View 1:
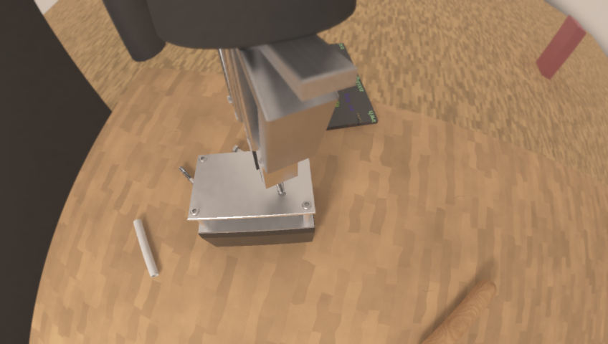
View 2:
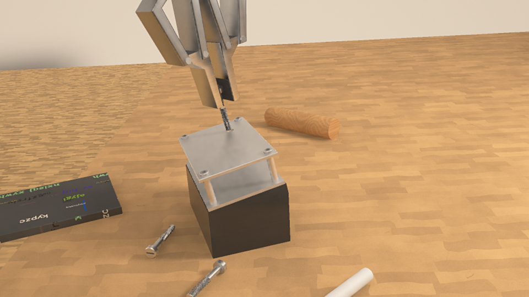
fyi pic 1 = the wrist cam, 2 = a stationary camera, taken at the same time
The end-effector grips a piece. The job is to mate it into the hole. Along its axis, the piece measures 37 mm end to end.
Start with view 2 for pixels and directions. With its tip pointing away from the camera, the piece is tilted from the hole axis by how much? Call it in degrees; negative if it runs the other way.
3
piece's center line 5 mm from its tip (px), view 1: (280, 186)
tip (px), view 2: (228, 129)

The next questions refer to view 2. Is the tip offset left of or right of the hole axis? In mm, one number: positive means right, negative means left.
-1

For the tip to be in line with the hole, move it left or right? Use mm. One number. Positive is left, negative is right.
-1
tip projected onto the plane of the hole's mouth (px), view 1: (281, 191)
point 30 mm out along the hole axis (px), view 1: (278, 167)
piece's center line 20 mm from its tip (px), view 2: (222, 107)
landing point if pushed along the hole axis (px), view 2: (229, 131)
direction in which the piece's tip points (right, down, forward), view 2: [0.22, 0.87, 0.45]
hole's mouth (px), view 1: (282, 192)
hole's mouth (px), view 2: (230, 130)
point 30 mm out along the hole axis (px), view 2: (220, 96)
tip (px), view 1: (281, 190)

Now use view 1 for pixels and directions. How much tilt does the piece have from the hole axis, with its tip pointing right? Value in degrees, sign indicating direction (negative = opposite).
2
